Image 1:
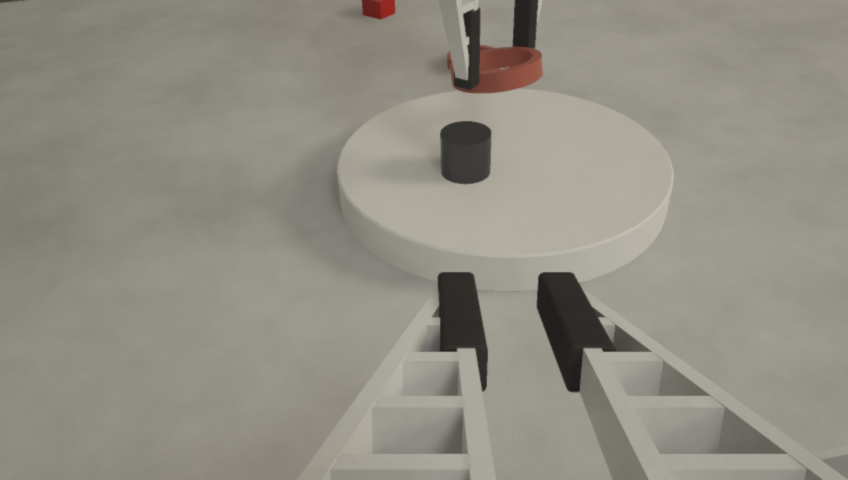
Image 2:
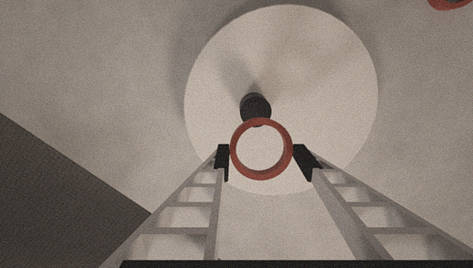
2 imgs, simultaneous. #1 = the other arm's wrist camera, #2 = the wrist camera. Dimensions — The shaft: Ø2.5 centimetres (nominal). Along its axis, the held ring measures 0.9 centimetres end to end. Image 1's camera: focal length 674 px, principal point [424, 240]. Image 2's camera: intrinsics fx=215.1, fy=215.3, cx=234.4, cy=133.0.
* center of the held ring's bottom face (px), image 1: [497, 78]
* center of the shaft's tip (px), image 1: [465, 132]
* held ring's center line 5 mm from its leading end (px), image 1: [496, 67]
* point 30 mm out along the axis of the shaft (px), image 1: [466, 73]
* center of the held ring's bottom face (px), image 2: [259, 147]
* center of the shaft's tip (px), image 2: [255, 112]
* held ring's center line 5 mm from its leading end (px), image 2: [260, 148]
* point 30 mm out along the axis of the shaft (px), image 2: [260, 123]
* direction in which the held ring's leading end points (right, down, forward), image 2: [-0.03, -0.17, 0.99]
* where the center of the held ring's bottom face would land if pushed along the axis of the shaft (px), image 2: [255, 132]
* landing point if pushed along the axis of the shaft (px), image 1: [495, 141]

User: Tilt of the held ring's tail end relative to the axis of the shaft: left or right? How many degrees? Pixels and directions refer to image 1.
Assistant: left, 7.3°

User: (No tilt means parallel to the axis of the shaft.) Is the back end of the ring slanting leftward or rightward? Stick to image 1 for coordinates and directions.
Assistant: It slants leftward.

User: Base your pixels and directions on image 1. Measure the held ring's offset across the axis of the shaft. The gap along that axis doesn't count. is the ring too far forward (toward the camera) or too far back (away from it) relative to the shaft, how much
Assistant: too far forward, 8.5 mm

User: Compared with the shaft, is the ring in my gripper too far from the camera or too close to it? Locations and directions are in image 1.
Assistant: It's too close to the camera.

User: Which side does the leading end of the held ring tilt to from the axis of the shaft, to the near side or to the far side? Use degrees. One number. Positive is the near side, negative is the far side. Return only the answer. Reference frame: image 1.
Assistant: 6.5

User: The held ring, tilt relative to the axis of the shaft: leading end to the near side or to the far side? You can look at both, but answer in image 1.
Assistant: near side

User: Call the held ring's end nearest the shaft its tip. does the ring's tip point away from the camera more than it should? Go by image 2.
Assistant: yes

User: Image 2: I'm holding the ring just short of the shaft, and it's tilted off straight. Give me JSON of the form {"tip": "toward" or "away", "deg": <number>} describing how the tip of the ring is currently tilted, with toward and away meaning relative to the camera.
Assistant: {"tip": "away", "deg": 8.6}
